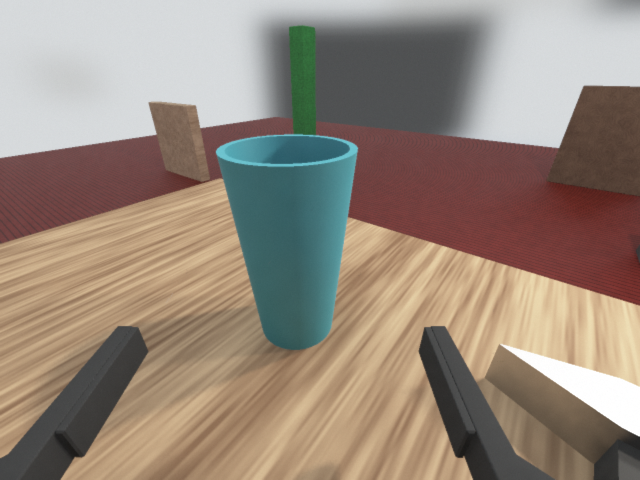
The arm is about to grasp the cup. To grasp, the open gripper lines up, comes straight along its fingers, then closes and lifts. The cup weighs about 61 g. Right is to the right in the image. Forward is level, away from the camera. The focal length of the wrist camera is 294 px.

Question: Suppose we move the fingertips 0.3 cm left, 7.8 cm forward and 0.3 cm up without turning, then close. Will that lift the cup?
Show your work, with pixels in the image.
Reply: Open fingertips: (205, 232) and (377, 232)
Their height above the table: 5.7 cm
Way in: clear.
The fingers overlap it by 4.4 cm from their tips.
Width at the pads: 5.5 cm
Once gripped, the pads press on it about 5° from head-on.
Weight: about 61 g
Center of mass: (293, 250)
The pads can hold that.
Answer: Yes.

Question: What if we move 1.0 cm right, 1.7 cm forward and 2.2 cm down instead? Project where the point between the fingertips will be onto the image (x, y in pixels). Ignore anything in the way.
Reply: (311, 343)

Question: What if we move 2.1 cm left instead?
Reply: (227, 339)
